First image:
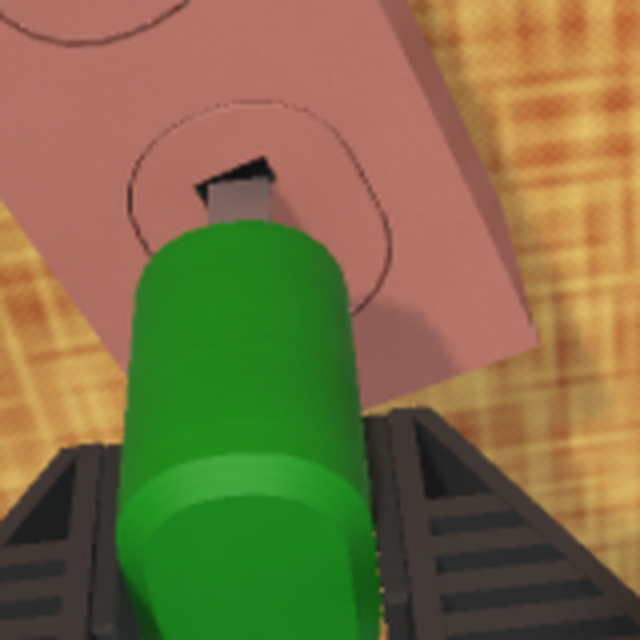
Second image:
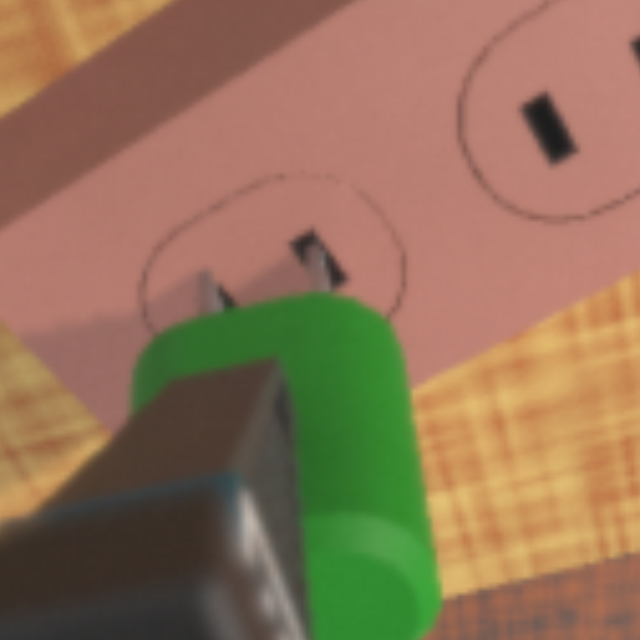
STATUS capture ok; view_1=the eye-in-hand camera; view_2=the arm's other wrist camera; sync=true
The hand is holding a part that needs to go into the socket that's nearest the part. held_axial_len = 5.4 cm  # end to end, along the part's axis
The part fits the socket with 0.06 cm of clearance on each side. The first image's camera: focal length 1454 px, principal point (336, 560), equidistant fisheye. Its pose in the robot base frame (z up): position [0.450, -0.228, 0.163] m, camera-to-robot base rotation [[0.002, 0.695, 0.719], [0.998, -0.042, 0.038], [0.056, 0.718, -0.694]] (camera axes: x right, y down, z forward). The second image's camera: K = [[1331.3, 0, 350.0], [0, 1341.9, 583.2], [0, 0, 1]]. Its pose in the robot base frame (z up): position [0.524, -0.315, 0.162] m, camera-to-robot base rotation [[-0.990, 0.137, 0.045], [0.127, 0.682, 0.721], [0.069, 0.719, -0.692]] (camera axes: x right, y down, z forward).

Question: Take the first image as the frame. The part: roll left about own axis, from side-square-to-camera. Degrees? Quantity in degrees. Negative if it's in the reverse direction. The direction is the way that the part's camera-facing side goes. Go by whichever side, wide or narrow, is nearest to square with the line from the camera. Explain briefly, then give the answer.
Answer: Across its tip, its midline runs from (217, 238) to (276, 231)
Square to the camera, that would run from (217, 235) to (276, 234)
So it's rolled about 7° left
Final answer: 7
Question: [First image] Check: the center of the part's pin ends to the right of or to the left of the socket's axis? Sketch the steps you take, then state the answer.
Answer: Tip at (246, 234), socket at (262, 228)
Gap along the axis ≈ 0.2 mm
Pushed straight in, it lands at (246, 233)
Its miss has a component of 15.2 px left
Scale that way ≈ 9.34 px/mm
Offset = 15.2 / 9.34 = 1.6 mm
Final answer: left
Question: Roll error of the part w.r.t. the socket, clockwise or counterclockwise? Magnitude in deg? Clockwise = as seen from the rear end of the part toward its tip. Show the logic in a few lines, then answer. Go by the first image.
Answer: Across its tip, its midline runs from (217, 238) to (276, 231)
Matched to the socket, that would run from (220, 245) to (273, 223)
So it's rolled about 19° clockwise
Final answer: 19° clockwise
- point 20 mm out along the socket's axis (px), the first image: (265, 340)
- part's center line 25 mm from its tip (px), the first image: (249, 379)
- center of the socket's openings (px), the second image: (273, 289)
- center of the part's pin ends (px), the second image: (265, 278)
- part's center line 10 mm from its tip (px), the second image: (267, 330)
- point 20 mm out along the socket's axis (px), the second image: (278, 397)
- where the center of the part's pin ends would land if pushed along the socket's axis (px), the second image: (265, 278)
